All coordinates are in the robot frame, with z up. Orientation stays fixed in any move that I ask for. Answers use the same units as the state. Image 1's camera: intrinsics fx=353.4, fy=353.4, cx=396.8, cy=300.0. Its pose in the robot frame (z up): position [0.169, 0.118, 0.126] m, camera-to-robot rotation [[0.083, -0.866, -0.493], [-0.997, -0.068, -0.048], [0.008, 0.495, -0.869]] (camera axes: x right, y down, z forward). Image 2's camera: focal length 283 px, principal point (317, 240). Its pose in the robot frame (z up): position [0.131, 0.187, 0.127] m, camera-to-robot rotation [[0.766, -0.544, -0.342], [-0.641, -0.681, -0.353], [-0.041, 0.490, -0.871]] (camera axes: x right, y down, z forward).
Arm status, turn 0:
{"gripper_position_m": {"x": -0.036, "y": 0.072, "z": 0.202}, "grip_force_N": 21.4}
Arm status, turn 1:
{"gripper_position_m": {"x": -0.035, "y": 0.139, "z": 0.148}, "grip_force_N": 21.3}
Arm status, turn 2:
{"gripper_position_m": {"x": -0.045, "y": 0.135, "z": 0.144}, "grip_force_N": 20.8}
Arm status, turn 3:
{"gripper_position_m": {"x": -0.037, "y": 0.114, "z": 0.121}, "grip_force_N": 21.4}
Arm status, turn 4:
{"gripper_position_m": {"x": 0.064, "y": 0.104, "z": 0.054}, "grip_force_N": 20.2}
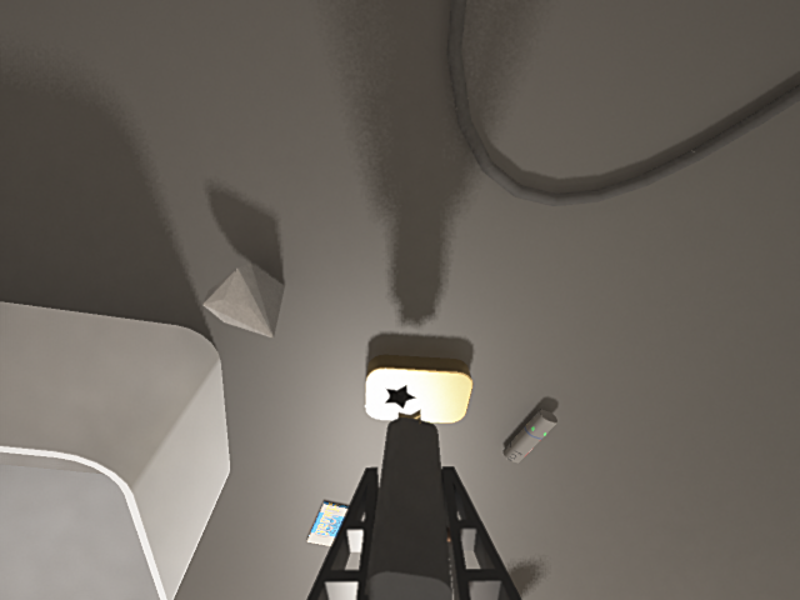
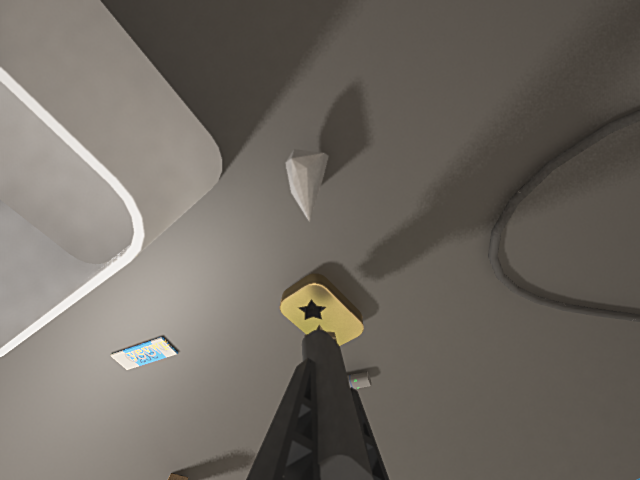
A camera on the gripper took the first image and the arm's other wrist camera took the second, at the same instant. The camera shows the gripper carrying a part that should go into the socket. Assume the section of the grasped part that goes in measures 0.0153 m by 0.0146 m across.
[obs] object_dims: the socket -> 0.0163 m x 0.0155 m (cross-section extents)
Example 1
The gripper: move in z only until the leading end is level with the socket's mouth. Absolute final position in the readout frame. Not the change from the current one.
{"x": 0.064, "y": 0.104, "z": 0.038}
